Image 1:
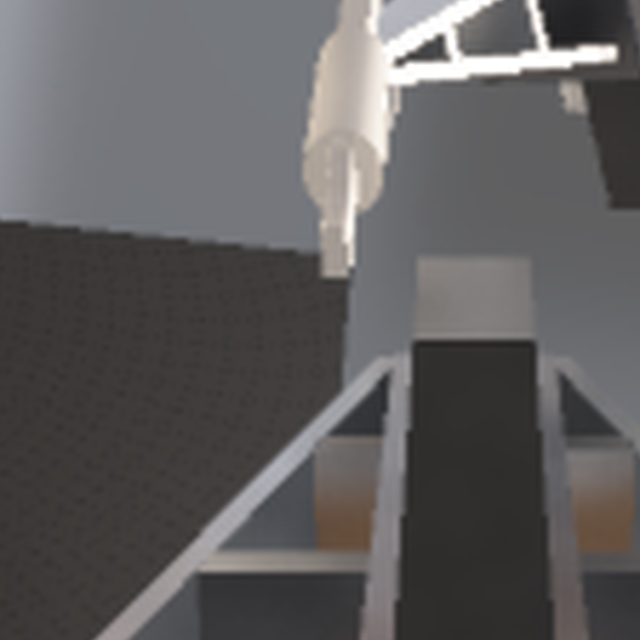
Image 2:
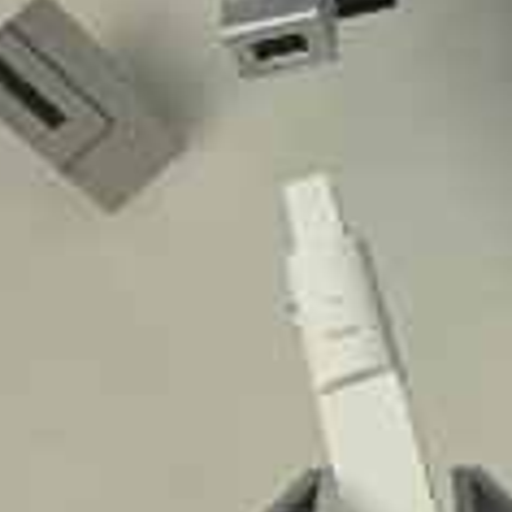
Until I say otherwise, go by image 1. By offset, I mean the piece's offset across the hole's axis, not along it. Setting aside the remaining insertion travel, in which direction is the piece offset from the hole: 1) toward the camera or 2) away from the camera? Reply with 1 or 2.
2
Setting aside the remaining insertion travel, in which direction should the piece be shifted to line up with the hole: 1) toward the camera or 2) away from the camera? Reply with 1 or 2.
1
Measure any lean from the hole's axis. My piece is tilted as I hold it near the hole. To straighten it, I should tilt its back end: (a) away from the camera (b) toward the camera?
a
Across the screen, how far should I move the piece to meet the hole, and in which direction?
11.2 mm to the right
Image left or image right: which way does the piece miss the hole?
Image left
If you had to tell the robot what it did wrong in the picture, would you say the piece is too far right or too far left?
I'd say it's too far left.
